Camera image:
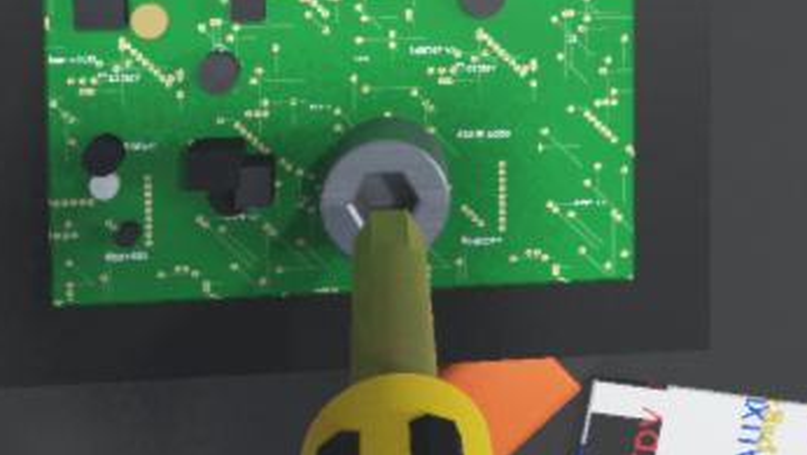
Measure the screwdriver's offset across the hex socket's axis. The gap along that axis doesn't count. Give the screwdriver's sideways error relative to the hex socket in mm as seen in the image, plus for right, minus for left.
+0.9 mm
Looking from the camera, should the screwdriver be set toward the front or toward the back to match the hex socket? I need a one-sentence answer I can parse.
It should be set toward the back.
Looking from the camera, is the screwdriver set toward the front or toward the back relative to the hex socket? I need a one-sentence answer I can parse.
It is set toward the front.
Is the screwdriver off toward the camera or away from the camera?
toward the camera
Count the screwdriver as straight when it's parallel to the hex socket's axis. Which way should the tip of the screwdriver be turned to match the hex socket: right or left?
Right
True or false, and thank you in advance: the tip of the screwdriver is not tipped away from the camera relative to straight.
True
